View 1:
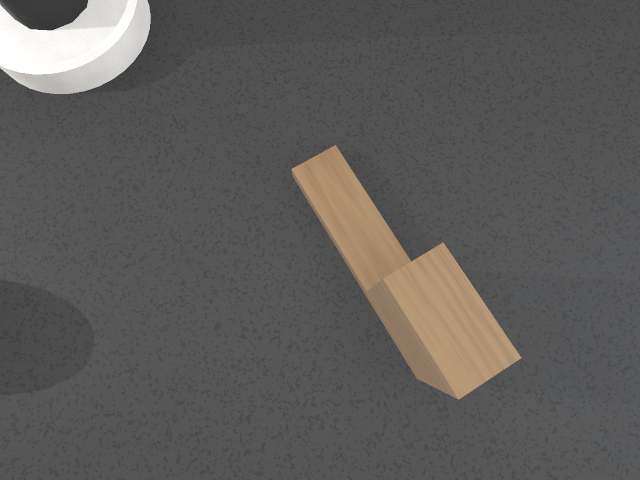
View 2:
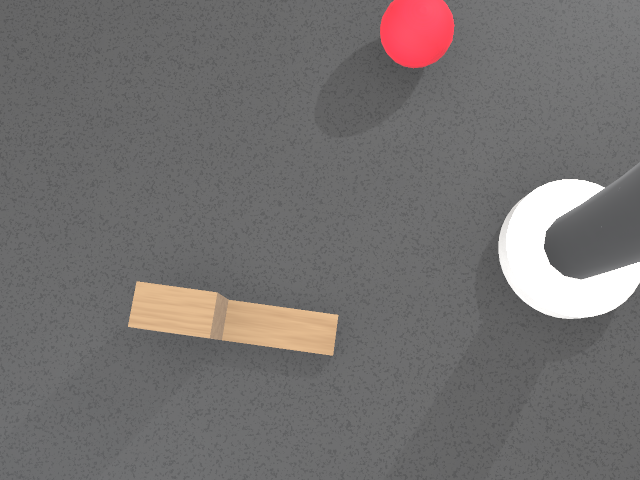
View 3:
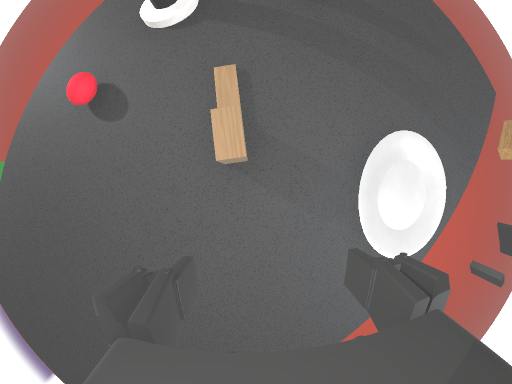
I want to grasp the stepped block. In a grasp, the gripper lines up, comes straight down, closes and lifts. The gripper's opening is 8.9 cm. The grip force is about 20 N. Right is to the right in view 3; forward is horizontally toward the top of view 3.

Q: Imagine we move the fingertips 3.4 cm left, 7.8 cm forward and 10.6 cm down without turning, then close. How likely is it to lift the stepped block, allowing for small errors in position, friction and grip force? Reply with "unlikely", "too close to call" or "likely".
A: likely

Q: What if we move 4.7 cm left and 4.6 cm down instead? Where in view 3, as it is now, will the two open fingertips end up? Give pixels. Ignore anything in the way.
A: [157, 244] and [265, 245]

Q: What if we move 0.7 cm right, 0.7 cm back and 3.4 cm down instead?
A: [217, 263] and [334, 257]

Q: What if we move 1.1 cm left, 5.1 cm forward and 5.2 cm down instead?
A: [197, 183] and [310, 180]

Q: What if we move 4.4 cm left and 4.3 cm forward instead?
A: [123, 201] and [276, 197]

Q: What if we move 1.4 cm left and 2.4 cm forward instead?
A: [169, 234] and [329, 230]

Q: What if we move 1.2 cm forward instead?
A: [194, 256] and [348, 249]

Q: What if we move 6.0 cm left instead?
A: [113, 264] and [245, 273]

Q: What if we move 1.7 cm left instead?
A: [169, 272] and [320, 270]
